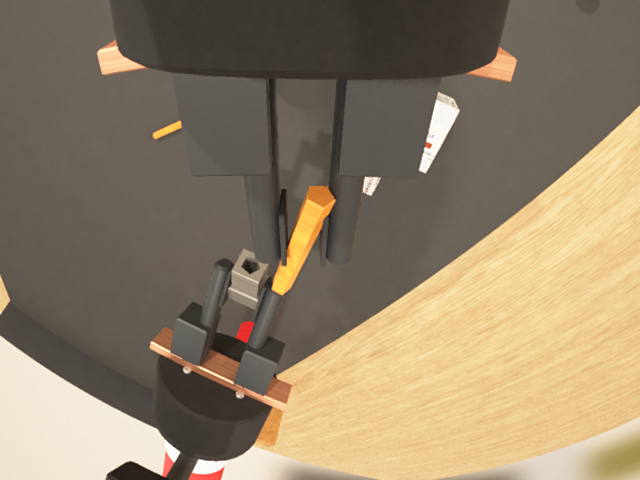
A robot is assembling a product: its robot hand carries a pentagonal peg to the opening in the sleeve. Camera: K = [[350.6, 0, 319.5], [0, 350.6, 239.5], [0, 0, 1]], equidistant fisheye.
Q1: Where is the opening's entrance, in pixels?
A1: (250, 265)

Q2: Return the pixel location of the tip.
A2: (280, 286)

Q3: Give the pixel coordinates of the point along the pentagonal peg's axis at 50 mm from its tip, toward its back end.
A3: (308, 224)

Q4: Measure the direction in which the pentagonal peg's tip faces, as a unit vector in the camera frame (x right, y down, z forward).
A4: [-0.26, 0.48, 0.84]

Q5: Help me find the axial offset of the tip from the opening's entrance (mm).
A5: 12.1 mm

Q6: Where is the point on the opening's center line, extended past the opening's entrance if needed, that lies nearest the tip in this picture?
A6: (252, 253)

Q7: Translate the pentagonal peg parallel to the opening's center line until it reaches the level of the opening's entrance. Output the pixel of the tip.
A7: (277, 296)

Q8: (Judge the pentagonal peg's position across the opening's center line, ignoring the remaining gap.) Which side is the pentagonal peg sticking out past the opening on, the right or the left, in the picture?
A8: right

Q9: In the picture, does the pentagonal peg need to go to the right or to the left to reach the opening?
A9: It needs to go to the left.

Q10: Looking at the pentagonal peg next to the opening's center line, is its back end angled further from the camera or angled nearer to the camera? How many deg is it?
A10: nearer, 1°

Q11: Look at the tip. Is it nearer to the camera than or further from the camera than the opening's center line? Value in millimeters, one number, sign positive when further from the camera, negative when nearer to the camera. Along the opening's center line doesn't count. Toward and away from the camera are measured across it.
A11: -12.9

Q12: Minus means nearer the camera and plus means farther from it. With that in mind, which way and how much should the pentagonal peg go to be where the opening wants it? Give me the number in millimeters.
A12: +12.9 mm

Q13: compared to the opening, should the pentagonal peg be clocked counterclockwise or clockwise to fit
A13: clockwise

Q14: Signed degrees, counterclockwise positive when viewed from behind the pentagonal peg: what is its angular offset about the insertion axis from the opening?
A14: +12
